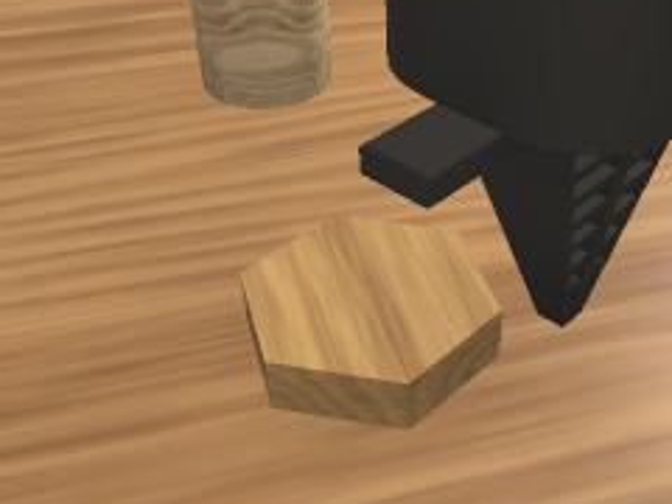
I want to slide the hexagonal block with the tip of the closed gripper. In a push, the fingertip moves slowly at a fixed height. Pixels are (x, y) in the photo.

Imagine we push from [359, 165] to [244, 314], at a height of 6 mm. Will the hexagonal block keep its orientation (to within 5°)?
No.
